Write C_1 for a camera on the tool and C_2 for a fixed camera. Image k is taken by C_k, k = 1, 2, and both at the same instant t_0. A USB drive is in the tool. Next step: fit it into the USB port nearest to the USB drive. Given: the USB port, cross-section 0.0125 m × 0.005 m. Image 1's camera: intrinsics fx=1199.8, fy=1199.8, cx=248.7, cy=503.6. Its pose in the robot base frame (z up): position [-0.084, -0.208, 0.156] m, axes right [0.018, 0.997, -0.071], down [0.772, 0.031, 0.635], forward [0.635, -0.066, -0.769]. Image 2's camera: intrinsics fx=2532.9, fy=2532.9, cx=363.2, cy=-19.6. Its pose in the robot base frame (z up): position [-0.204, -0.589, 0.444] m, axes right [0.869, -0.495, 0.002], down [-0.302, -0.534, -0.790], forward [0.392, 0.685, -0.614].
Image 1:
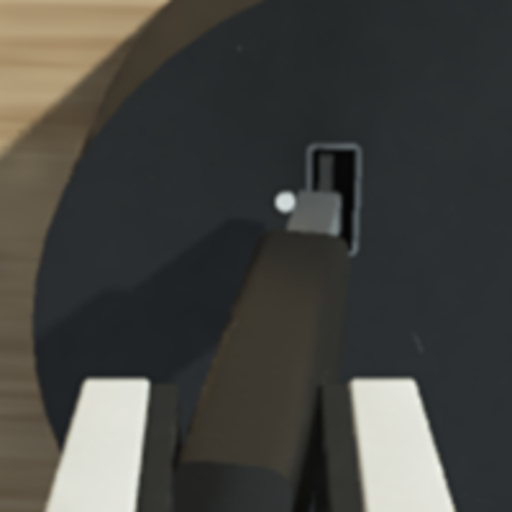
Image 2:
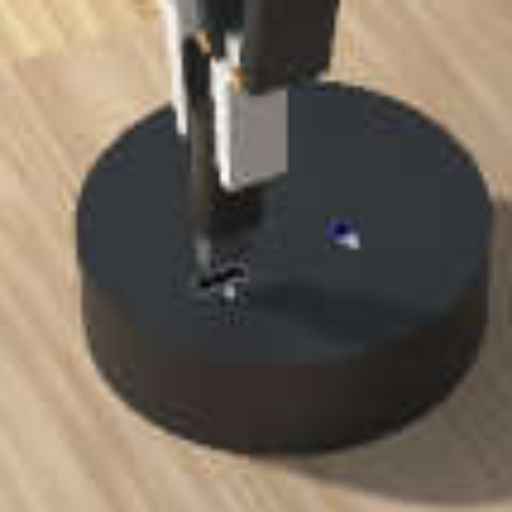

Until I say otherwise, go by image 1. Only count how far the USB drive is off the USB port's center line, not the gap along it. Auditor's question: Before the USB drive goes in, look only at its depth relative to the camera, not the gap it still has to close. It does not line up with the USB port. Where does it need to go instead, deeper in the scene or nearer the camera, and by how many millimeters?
Nearer the camera, 1.1 mm

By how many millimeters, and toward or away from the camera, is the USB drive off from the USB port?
1.1 mm away from the camera.

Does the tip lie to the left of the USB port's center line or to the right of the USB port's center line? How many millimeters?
1.5 mm left

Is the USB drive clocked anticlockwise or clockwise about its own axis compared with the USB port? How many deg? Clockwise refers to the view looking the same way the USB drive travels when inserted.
1° clockwise

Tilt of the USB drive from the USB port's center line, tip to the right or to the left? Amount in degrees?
6° right
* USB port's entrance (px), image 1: (332, 201)
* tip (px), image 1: (317, 243)
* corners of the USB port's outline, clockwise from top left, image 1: (311, 147), (357, 148), (353, 252), (309, 252)
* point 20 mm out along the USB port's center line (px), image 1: (329, 290)
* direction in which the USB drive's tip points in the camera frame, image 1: [0.17, -0.62, 0.76]
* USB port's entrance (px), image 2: (220, 279)
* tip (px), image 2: (226, 256)
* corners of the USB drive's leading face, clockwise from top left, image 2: (198, 258), (245, 241), (253, 254), (206, 272)
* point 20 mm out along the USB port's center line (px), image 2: (217, 216)
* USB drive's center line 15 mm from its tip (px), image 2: (226, 213)
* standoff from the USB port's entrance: 8.1 mm
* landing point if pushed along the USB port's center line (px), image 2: (227, 282)
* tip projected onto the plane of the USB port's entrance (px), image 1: (319, 210)
